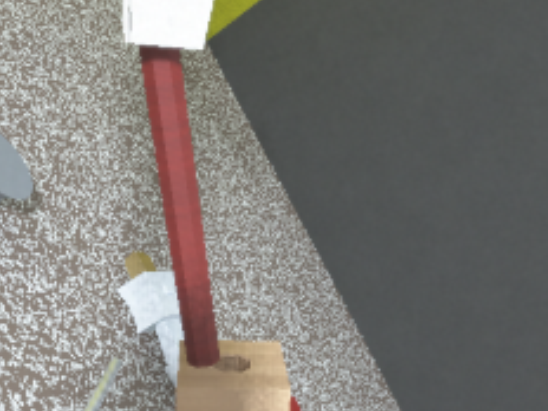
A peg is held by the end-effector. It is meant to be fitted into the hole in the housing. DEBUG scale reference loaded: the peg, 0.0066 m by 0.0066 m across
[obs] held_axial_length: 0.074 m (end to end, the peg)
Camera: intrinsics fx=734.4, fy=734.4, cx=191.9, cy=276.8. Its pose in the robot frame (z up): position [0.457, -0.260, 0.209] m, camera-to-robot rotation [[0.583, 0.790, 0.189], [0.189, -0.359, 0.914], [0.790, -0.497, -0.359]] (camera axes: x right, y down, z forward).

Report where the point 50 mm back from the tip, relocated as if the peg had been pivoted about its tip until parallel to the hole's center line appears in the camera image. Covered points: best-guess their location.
(209, 102)
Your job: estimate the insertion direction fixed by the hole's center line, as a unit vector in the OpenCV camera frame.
[-0.02, 0.94, 0.33]
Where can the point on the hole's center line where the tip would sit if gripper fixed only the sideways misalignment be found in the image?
(231, 359)
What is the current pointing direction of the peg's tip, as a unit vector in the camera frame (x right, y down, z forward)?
[0.13, 0.90, 0.42]
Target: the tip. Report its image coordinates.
(203, 358)
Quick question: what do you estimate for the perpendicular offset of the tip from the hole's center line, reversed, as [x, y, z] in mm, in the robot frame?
[3.4, 0.9, 4.4]
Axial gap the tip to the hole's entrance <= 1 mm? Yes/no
Yes
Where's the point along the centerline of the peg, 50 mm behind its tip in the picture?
(167, 108)
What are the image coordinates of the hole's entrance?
(231, 362)
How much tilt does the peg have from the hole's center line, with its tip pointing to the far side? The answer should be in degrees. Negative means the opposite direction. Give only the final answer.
6
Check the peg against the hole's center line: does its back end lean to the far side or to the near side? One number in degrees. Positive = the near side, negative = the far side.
6
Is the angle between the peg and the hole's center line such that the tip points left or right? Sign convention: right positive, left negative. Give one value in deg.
8
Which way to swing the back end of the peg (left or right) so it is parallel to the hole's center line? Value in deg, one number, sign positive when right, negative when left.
8
